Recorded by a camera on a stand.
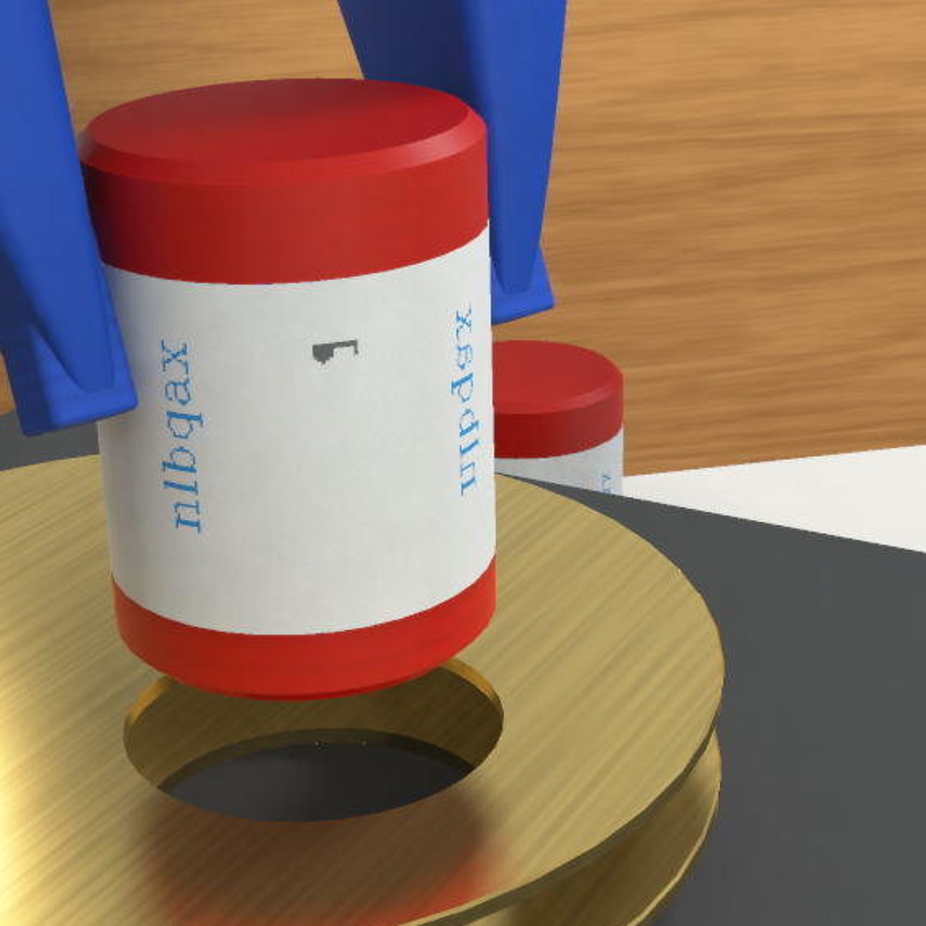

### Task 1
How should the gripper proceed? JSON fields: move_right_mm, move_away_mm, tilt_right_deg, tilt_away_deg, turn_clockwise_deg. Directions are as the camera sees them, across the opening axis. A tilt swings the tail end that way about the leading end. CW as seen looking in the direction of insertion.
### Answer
{"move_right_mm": 0.2, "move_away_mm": -0.4, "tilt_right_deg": 0, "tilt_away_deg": 0, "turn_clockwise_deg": 0}

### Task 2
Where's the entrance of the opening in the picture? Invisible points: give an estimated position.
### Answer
(314,718)

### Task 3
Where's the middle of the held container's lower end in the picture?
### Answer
(307,615)

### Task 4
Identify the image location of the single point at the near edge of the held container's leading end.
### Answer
(311,700)

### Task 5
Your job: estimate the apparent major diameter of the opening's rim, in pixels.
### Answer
380 px

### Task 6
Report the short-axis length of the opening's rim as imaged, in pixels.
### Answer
188 px

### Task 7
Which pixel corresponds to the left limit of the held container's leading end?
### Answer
(134,626)

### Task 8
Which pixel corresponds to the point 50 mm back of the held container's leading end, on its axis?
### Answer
(285,240)

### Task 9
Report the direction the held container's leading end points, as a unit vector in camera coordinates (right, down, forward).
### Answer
[0.04, 0.94, 0.34]

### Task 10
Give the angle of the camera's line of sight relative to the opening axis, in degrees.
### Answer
61°

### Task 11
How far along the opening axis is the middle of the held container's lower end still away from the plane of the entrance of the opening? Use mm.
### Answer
15 mm

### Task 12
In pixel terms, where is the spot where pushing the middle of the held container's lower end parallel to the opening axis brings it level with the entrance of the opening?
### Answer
(312,717)

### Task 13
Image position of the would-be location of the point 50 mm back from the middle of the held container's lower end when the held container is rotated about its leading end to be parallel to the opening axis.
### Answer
(289,239)

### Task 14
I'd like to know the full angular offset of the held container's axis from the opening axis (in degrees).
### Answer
1°
